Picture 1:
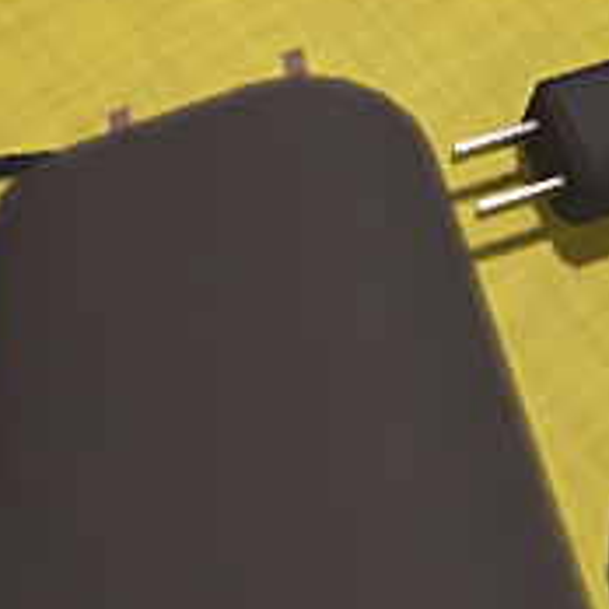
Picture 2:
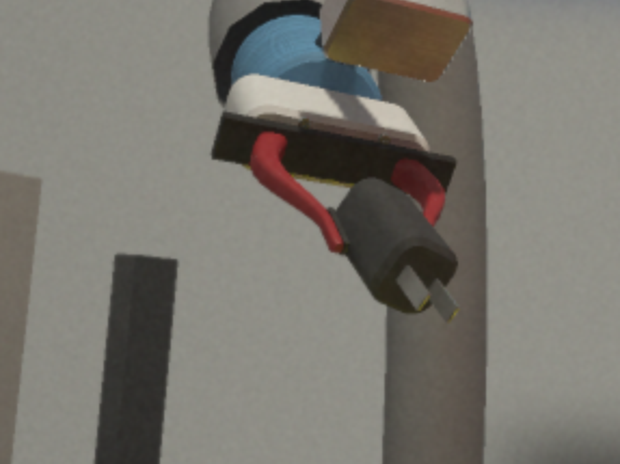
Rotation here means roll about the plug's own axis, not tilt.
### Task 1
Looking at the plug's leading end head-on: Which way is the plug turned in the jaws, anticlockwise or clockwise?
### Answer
Clockwise
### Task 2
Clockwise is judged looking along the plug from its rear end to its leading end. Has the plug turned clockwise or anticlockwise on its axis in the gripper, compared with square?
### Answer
Anticlockwise
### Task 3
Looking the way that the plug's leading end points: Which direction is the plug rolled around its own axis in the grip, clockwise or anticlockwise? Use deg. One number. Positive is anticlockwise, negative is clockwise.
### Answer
18
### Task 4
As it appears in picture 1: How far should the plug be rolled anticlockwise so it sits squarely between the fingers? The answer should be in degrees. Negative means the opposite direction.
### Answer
-18
